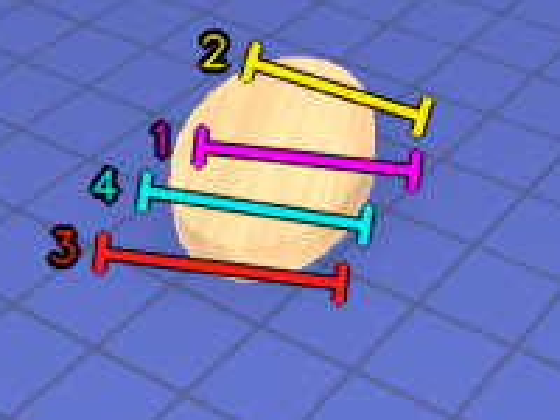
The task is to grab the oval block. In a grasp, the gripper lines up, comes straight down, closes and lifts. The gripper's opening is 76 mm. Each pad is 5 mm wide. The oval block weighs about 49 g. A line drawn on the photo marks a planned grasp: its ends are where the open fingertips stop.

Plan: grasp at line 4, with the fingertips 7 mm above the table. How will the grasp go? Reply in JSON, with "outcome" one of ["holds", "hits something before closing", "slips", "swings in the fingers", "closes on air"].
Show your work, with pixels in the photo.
Open fingertips: (144, 191) and (365, 225)
Way in: clear.
The fingers overlap it by 6 mm from their tips.
Width at the pads: 59 mm
Once gripped, the pads press on it about 20° from head-on.
Weight: about 49 g
Center of mass: (276, 159), 29 mm horizontally from the middle of where it's gripped
The pads can hold that.
Answer: {"outcome": "holds"}
